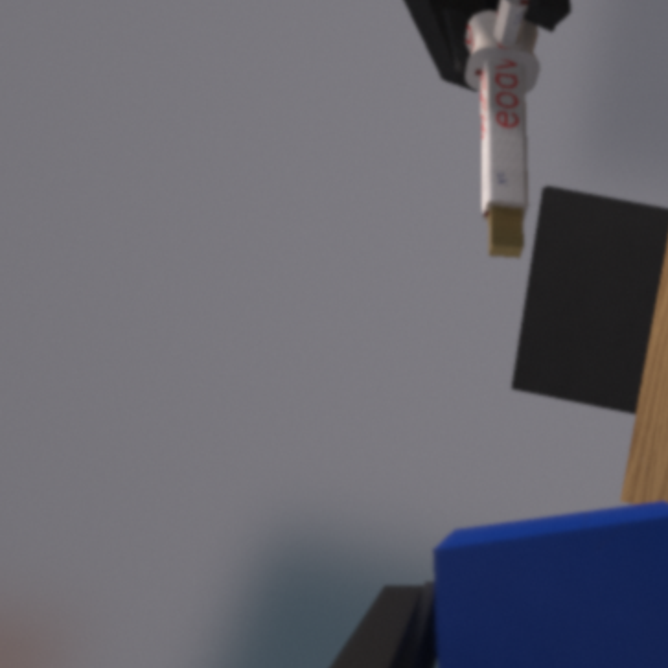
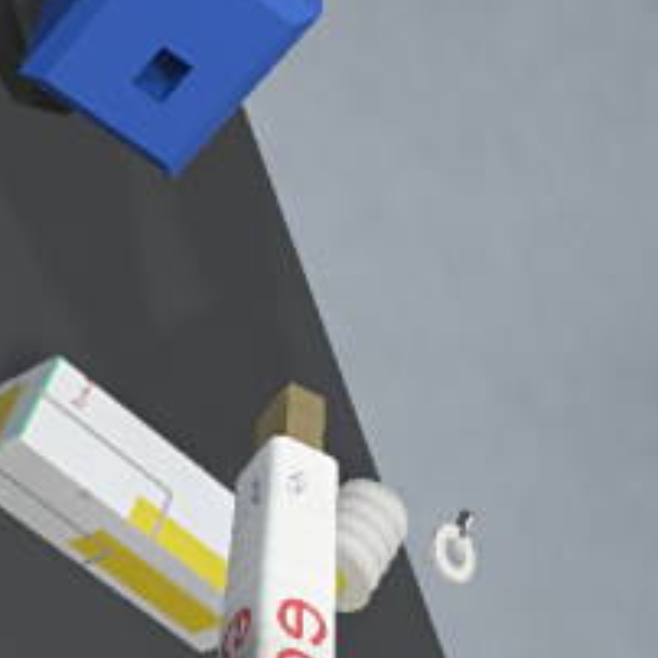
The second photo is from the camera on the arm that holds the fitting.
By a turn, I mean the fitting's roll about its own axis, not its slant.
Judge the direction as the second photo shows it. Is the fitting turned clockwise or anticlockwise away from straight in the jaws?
clockwise
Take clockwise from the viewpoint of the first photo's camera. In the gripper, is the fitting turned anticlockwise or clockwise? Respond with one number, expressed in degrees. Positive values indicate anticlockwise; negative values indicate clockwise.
30
